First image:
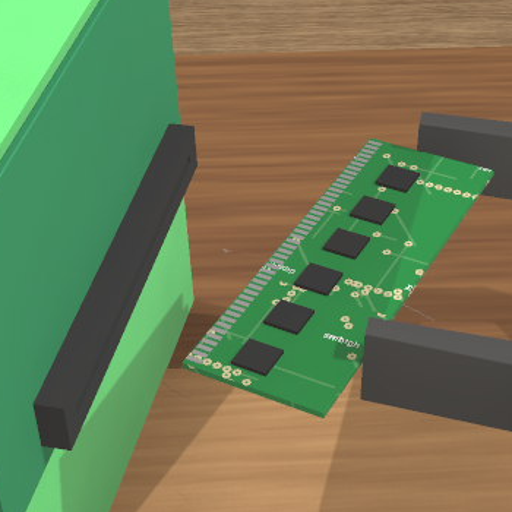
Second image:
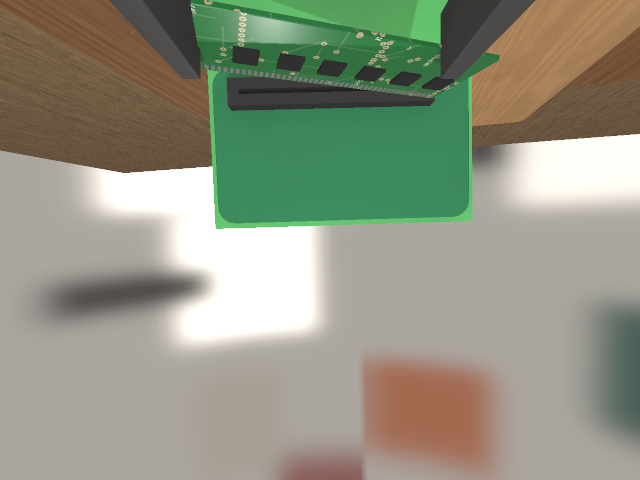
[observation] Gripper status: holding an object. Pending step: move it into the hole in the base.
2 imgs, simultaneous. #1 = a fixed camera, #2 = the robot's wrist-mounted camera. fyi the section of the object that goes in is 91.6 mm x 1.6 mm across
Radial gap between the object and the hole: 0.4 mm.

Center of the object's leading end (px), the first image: [284, 242]
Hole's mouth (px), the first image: [139, 271]
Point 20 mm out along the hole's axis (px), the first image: [217, 282]
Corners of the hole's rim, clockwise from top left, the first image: [188, 157], [189, 165], [79, 410], [77, 402]
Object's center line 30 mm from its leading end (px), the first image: [400, 277]
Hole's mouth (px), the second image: [331, 89]
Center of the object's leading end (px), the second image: [330, 83]
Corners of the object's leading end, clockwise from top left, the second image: [209, 65], [427, 93], [427, 97], [209, 70]
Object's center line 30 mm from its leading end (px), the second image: [362, 41]
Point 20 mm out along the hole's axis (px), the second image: [333, 69]
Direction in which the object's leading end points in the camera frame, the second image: [-0.29, -0.08, 0.95]
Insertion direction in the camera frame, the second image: [-0.02, -0.06, 1.00]
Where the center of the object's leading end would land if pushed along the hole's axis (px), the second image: [327, 116]
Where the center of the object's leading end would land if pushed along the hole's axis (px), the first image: [137, 223]

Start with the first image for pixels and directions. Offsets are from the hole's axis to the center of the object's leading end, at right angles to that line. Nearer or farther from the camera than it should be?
nearer

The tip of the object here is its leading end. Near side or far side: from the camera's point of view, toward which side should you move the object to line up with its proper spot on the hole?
Far side

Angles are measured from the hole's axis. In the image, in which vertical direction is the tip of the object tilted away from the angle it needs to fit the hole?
Up

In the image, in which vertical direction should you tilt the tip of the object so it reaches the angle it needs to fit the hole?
Down

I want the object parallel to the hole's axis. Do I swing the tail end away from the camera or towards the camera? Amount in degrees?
Away, 13.2 degrees

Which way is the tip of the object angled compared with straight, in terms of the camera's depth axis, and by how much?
Away from the camera, 13.2°

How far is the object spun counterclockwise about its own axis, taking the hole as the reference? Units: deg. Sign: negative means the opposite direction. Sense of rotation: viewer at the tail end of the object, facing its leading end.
-1.4

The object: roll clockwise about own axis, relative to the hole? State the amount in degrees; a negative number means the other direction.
1.4

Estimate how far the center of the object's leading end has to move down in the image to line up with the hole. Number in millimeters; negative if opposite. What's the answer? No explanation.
12

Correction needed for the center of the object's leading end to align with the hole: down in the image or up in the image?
Down
